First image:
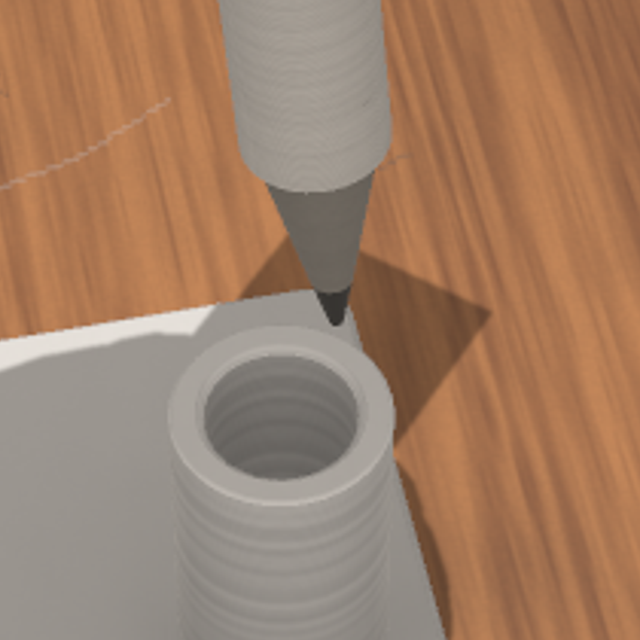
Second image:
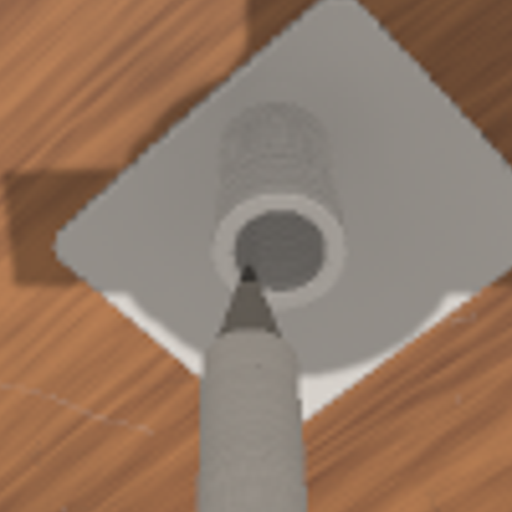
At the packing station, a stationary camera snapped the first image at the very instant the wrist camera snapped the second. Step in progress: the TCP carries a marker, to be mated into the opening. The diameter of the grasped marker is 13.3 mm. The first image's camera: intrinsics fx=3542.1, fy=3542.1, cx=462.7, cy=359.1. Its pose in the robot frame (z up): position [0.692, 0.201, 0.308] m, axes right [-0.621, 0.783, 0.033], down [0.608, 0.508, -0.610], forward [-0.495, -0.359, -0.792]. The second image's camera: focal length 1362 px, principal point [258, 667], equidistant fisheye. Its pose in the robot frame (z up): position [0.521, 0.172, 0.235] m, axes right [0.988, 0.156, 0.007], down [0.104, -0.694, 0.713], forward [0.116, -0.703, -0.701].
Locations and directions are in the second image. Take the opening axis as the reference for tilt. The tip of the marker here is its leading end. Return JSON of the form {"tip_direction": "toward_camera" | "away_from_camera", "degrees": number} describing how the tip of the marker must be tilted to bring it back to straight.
{"tip_direction": "away_from_camera", "degrees": 5}
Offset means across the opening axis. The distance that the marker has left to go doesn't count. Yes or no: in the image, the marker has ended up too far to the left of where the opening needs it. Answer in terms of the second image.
Yes
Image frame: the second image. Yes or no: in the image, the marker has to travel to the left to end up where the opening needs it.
No
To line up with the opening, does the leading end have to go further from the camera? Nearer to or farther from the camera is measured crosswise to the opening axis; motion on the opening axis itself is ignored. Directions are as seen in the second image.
Yes
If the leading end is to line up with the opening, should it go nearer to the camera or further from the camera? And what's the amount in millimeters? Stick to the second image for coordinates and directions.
Further, 3 mm
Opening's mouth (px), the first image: [281, 411]
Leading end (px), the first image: [336, 320]
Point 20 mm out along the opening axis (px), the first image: [279, 276]
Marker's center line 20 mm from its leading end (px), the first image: [319, 172]
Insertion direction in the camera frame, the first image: [-0.03, 0.61, 0.79]
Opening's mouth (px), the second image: [280, 254]
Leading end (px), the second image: [248, 268]
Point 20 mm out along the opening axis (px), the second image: [282, 318]
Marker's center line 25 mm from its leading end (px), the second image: [250, 369]
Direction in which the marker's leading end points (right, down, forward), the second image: [-0.01, -0.77, 0.64]
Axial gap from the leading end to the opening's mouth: 10 mm
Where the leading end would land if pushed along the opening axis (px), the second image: [248, 237]
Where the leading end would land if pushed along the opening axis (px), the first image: [335, 387]
